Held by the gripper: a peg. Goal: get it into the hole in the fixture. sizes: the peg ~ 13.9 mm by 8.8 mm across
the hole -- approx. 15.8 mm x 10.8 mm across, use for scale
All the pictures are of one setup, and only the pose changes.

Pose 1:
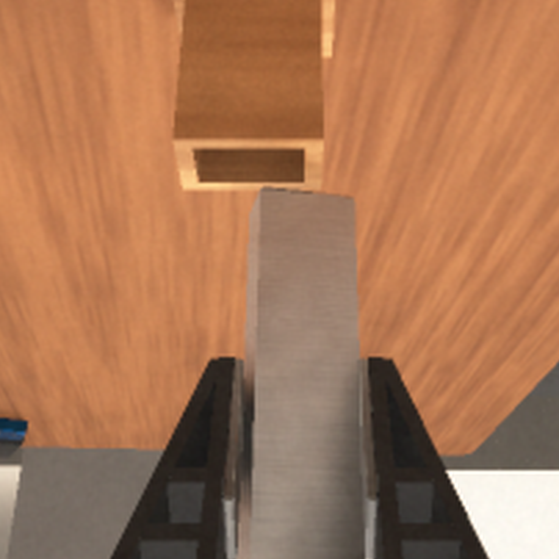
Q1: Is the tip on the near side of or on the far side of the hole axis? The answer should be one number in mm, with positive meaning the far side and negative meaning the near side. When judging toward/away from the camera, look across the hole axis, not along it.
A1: +5.9
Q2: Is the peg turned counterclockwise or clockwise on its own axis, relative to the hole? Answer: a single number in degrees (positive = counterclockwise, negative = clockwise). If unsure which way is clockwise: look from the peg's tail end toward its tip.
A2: -13
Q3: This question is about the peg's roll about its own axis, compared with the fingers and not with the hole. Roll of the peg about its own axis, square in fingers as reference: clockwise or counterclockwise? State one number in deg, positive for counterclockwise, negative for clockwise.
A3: -13
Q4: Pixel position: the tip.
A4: [301, 201]
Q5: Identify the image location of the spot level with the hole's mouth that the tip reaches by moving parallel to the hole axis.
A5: [301, 185]

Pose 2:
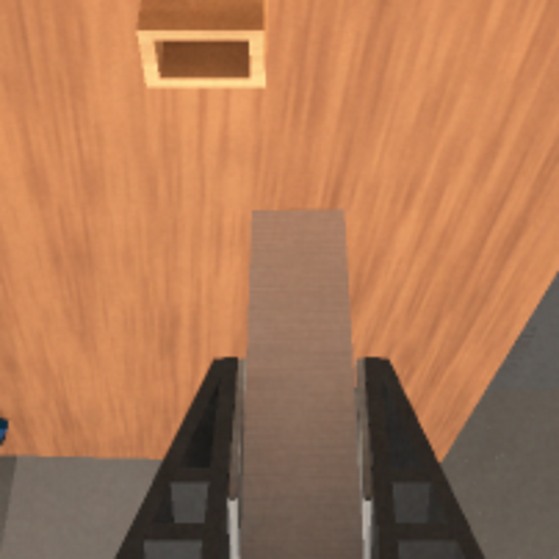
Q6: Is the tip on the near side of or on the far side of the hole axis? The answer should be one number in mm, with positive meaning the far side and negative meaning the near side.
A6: +1.4
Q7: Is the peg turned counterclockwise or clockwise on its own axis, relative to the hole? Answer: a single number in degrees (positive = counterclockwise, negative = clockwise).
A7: +1
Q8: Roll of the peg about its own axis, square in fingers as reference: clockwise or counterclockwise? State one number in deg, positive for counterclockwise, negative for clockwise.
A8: 0
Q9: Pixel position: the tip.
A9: [298, 225]
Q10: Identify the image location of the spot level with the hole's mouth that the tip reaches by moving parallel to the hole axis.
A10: [298, 68]

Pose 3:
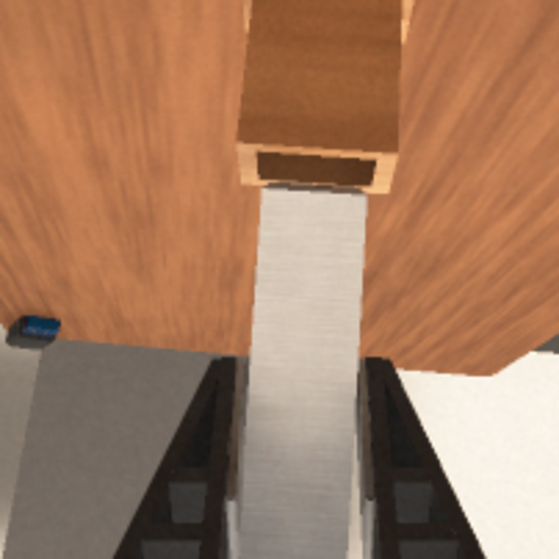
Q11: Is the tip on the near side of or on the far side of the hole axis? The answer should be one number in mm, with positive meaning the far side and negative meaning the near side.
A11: +2.2
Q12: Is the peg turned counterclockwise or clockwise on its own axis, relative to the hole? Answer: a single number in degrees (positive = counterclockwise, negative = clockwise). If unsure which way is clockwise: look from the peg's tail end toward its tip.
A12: +1
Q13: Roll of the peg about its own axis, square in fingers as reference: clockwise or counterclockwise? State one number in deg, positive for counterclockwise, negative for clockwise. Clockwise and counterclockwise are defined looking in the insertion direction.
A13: +2
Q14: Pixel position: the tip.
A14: [315, 185]
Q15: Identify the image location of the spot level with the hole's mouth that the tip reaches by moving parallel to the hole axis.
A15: [316, 175]

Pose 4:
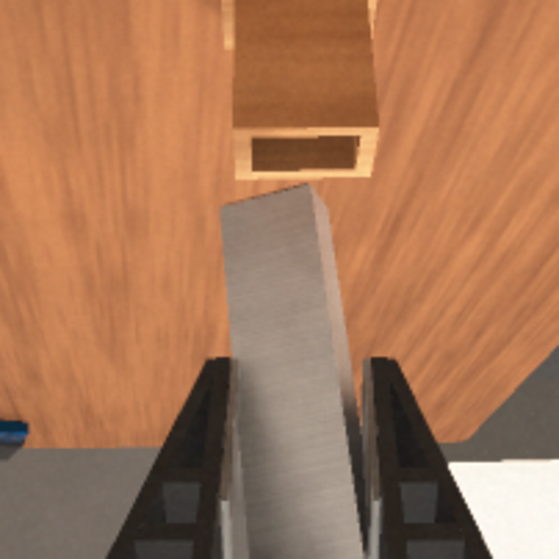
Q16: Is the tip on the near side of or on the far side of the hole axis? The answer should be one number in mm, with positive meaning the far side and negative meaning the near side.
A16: +3.6
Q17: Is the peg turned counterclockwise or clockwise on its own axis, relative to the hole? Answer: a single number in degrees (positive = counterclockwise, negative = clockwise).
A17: +19
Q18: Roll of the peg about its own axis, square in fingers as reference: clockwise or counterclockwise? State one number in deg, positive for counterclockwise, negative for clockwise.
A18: +17
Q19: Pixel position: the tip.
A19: [273, 202]
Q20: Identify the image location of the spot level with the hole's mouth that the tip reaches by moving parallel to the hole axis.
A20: [272, 166]

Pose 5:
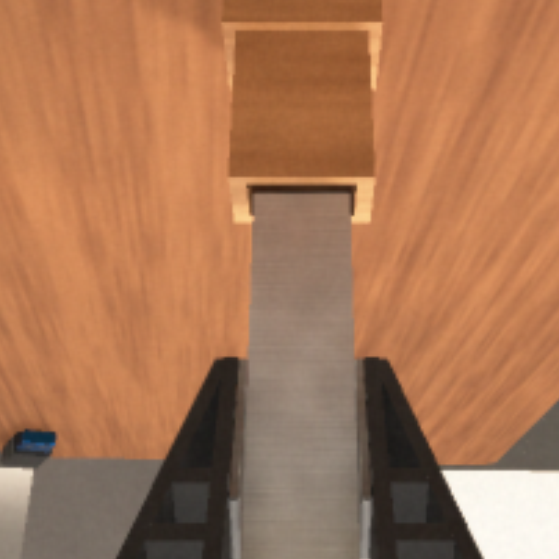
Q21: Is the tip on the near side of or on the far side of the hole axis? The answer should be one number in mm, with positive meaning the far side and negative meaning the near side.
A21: 0.0
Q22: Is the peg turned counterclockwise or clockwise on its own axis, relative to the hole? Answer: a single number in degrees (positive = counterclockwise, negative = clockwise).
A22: 0
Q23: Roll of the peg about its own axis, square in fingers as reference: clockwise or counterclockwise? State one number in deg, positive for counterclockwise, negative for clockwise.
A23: 0
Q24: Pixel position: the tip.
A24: [301, 201]
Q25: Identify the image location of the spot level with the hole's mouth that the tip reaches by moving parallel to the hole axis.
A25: [301, 200]

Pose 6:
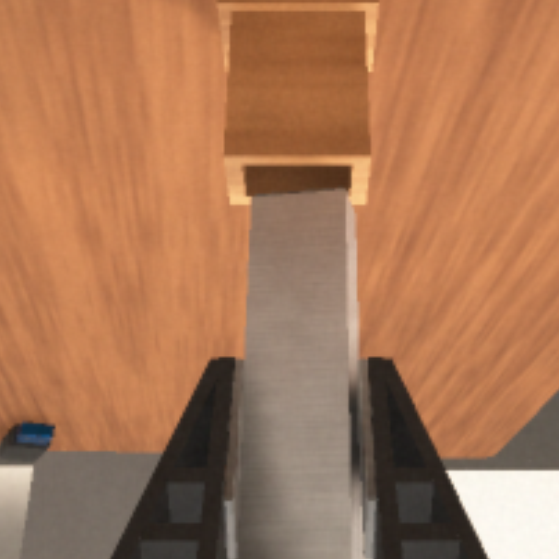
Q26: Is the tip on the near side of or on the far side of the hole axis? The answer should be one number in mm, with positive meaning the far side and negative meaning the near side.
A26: +1.9
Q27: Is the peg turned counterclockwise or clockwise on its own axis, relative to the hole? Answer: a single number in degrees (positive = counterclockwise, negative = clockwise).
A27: +11
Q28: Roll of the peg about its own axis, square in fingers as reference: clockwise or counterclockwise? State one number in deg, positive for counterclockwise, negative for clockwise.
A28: +11
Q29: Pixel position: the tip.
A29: [304, 201]
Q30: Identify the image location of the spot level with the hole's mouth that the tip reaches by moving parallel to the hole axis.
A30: [304, 186]

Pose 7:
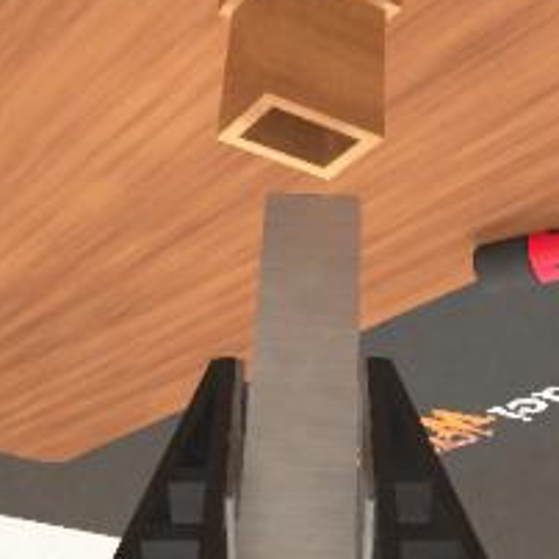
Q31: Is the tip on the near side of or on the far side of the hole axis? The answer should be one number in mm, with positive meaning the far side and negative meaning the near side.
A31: +1.6
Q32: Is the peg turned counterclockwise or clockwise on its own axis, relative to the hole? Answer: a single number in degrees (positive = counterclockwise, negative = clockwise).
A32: +32
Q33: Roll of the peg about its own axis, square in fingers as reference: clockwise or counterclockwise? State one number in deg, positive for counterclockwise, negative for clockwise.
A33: 0
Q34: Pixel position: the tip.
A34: [313, 206]
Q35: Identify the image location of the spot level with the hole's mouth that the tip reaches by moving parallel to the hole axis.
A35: [317, 145]

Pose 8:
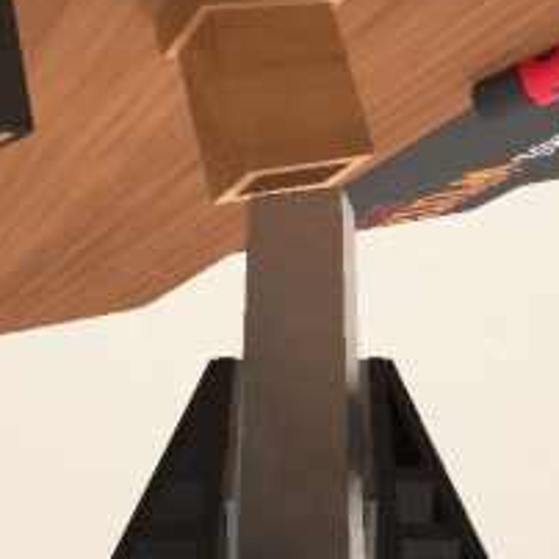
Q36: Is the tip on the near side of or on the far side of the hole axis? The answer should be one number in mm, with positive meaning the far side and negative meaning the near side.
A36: -1.7
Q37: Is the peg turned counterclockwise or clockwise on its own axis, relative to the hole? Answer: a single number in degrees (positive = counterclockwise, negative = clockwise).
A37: +37
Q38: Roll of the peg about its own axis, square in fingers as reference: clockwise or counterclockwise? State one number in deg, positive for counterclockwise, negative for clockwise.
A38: +14
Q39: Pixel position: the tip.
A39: [302, 201]
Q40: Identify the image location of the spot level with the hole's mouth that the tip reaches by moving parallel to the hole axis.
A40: [295, 176]
